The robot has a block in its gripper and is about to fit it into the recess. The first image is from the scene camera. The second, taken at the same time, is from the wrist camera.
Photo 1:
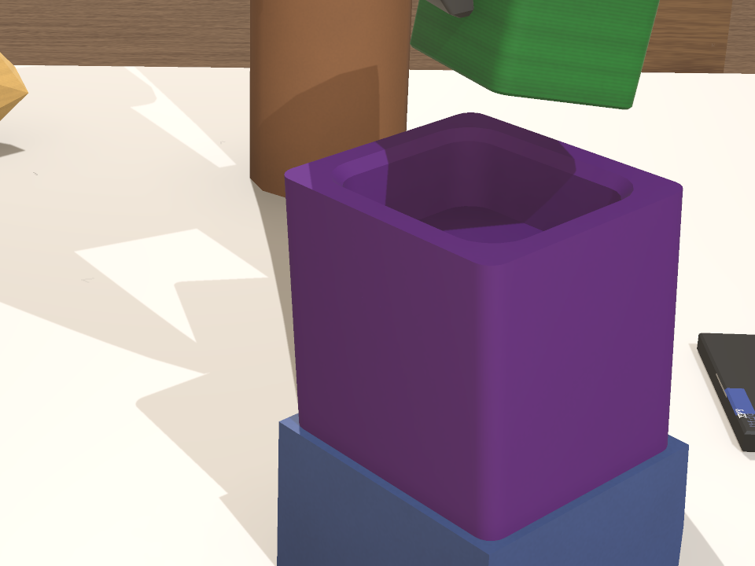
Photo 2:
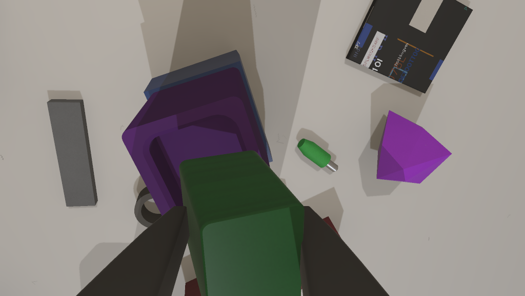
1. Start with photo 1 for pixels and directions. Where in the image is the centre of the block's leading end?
(517, 76)

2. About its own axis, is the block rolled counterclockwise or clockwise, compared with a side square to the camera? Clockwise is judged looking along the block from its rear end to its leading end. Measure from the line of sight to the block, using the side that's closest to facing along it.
counterclockwise

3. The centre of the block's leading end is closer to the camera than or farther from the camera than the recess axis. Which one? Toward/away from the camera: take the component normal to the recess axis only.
farther

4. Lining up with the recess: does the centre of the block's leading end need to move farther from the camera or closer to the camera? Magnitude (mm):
3.2 mm closer

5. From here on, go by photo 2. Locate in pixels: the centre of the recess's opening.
(205, 175)

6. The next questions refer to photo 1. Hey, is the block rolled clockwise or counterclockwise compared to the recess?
clockwise

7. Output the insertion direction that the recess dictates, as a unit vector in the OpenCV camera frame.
[0.03, 0.90, 0.44]

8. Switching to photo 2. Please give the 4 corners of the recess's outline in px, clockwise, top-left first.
(142, 142), (228, 115), (261, 204), (184, 227)

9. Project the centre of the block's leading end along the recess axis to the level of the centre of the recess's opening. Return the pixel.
(223, 175)

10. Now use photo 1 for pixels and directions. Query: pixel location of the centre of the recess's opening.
(479, 180)

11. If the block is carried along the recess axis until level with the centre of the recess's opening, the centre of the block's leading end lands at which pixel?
(516, 173)

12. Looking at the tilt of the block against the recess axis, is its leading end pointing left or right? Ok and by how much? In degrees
13° left

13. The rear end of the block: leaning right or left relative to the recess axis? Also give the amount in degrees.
13° right

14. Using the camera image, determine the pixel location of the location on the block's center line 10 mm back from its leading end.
(530, 19)

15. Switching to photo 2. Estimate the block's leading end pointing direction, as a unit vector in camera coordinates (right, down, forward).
[-0.34, -0.36, 0.87]

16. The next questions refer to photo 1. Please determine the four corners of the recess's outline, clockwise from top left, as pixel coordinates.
(328, 173), (469, 126), (636, 187), (491, 244)

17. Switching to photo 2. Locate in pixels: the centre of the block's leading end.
(221, 199)

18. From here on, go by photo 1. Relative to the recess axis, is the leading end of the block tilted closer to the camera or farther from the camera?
closer

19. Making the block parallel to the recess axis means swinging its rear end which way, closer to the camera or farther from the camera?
closer

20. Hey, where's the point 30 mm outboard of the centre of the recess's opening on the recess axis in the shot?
(479, 12)

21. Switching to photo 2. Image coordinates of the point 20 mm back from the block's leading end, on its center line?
(237, 230)

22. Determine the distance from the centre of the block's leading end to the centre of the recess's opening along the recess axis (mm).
17.8

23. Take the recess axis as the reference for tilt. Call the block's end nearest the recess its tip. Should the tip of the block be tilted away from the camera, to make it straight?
No

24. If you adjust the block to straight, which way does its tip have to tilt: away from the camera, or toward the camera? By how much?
Toward the camera, 4 degrees
